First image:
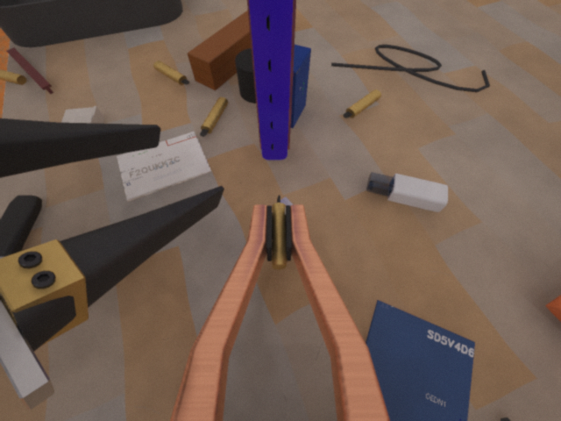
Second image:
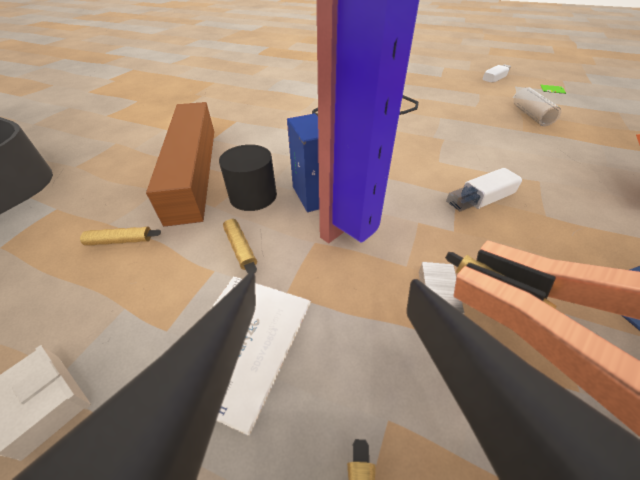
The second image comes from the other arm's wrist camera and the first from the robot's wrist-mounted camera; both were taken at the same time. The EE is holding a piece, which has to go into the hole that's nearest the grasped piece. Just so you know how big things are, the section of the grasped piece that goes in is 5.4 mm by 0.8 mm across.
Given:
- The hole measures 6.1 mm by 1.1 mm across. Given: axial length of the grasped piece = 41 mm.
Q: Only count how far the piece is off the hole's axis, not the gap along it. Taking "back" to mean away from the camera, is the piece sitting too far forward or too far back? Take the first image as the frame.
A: too far forward
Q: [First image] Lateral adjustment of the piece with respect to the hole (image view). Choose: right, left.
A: Left
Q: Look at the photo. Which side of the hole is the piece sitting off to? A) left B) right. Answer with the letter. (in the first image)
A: B
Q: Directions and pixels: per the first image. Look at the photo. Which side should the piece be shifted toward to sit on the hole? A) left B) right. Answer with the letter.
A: A
